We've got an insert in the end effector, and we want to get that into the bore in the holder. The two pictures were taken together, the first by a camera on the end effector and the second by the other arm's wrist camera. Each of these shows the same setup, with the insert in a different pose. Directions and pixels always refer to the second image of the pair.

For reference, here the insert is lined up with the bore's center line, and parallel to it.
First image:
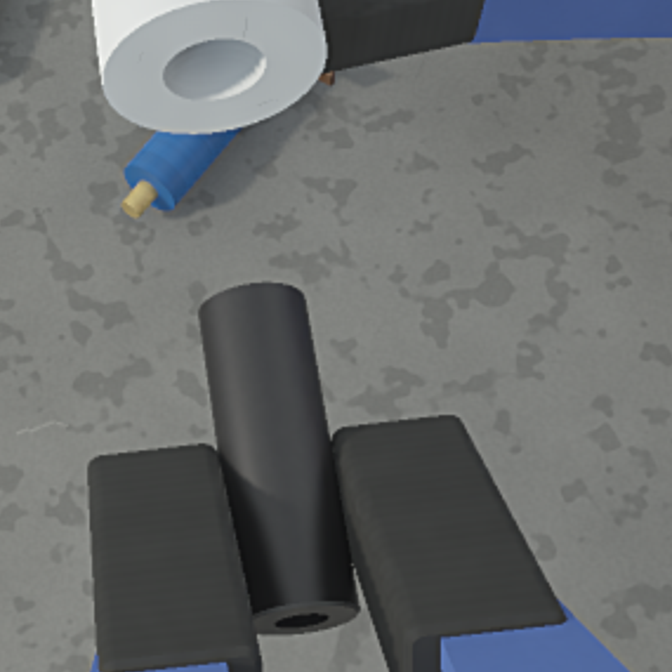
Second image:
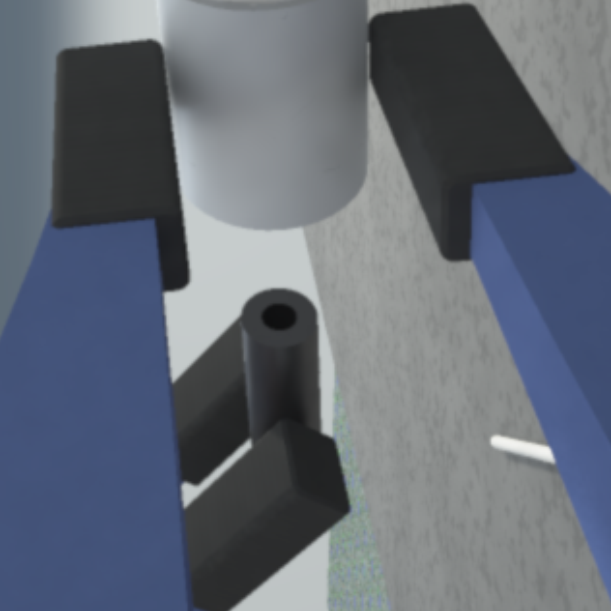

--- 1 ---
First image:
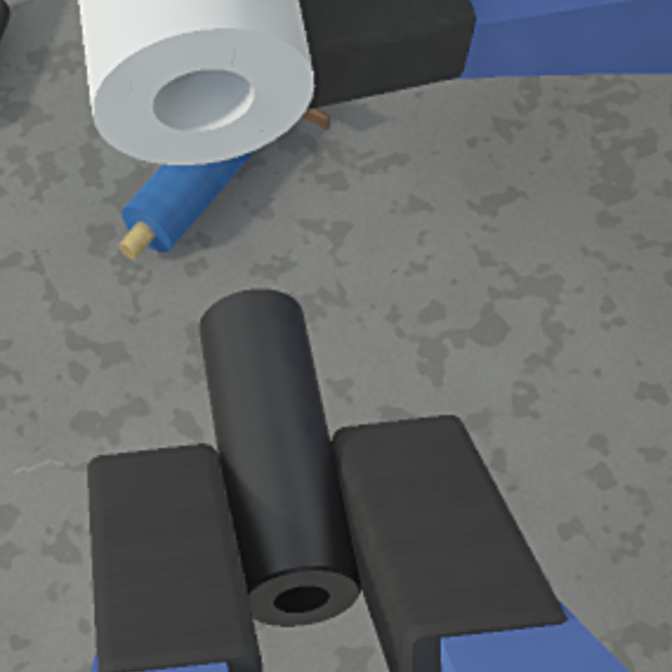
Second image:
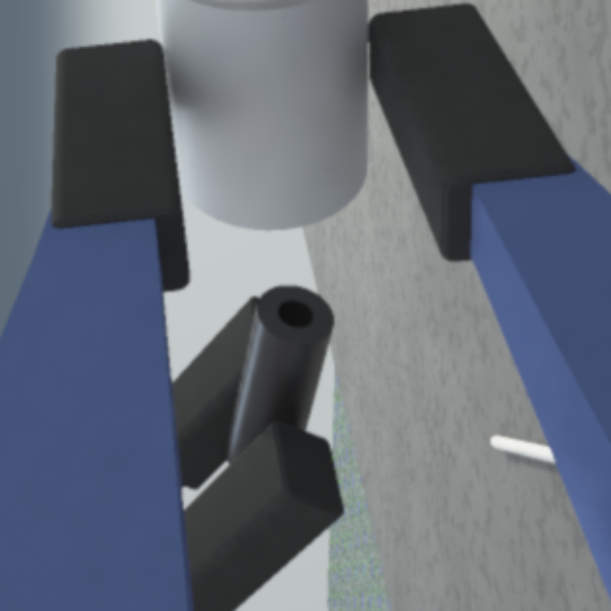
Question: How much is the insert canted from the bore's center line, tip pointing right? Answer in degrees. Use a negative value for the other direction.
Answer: +11
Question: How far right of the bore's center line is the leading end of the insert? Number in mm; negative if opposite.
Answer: +2.0
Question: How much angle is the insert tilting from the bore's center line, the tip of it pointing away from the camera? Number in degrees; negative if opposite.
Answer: +1
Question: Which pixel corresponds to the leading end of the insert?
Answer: x=295, y=313

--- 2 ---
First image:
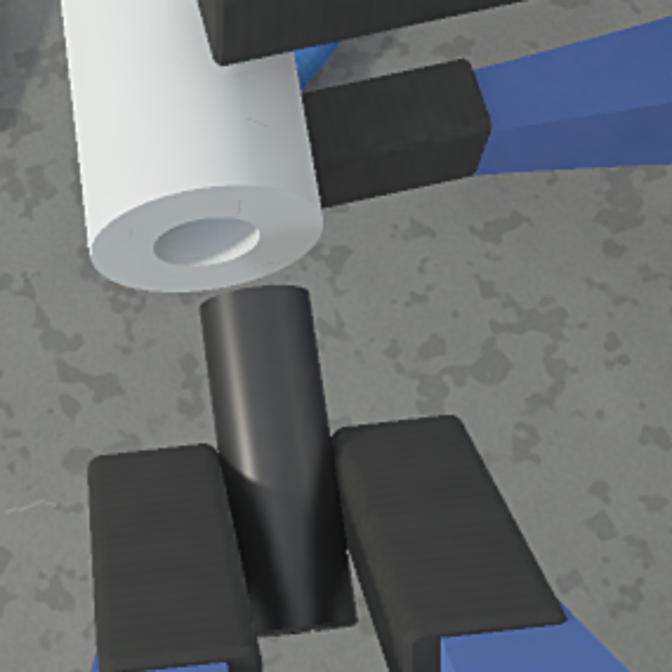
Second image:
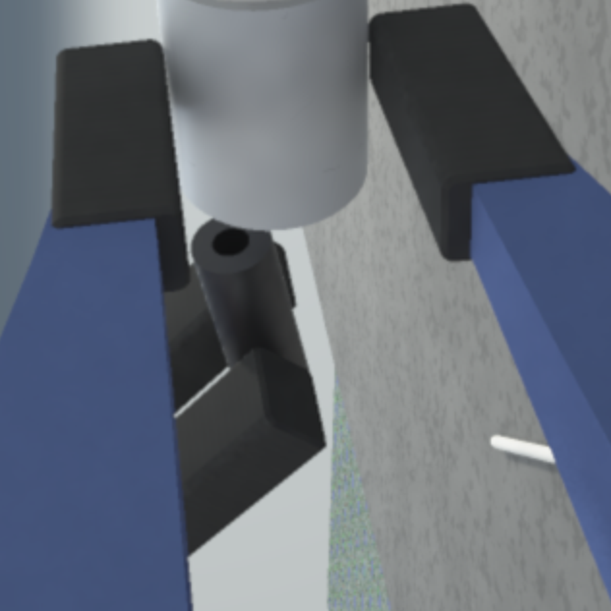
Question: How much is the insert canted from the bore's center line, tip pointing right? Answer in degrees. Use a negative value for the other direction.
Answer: -9
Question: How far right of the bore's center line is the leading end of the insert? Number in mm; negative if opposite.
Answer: -5.1
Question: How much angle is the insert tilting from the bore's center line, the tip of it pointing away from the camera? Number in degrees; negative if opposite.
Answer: -1
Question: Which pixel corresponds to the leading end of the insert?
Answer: x=230, y=242

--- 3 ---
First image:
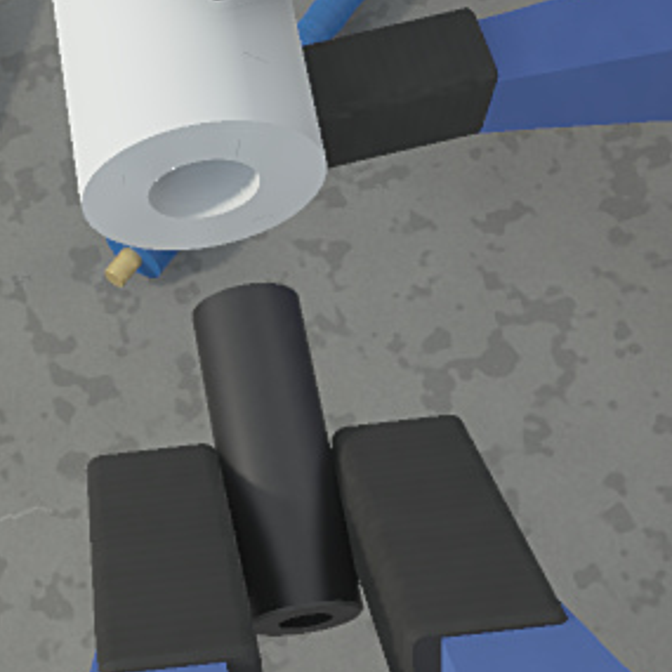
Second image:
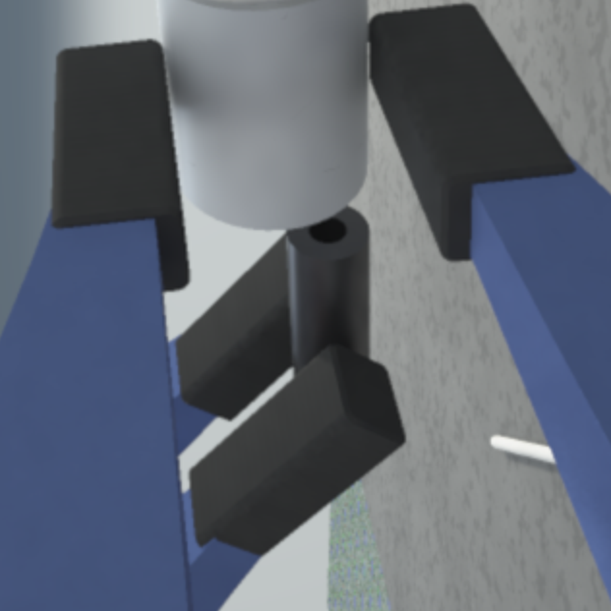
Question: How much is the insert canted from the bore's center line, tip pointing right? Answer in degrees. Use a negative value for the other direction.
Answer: 0
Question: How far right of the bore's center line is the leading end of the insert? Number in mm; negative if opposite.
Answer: +6.1
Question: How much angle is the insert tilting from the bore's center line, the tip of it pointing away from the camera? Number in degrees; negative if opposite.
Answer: +1
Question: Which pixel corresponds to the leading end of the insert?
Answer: x=327, y=229
